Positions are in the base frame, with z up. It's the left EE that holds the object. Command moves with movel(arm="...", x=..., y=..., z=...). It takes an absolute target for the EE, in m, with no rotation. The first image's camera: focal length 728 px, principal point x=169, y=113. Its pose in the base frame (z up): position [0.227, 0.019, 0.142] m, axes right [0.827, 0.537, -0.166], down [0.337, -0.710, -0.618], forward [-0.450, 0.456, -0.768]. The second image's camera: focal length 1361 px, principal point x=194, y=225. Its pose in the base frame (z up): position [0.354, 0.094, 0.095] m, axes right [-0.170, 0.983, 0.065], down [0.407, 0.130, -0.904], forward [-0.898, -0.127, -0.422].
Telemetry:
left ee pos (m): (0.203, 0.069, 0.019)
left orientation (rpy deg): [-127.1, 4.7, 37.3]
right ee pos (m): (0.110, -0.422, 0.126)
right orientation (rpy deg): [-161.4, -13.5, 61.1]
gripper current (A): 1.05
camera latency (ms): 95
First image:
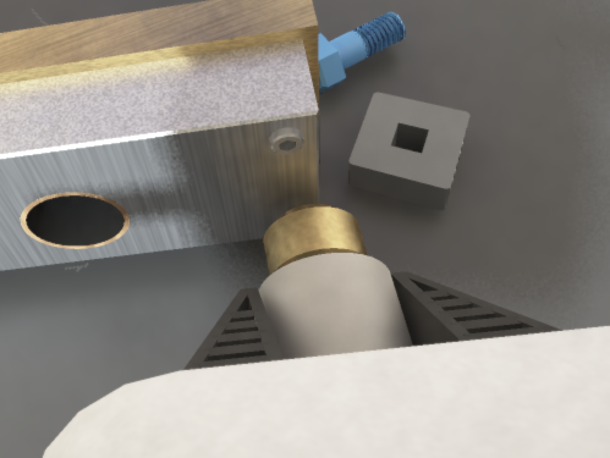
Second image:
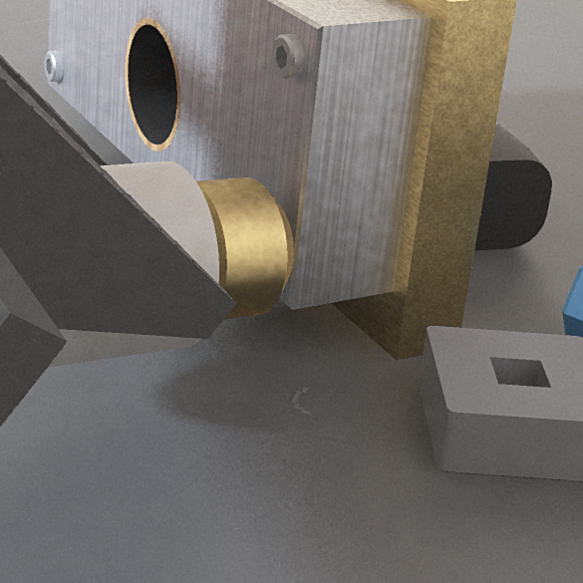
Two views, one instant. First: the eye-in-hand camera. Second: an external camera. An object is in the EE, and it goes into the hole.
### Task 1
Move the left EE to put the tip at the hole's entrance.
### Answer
movel(arm="left", x=0.166, y=0.046, z=0.026)
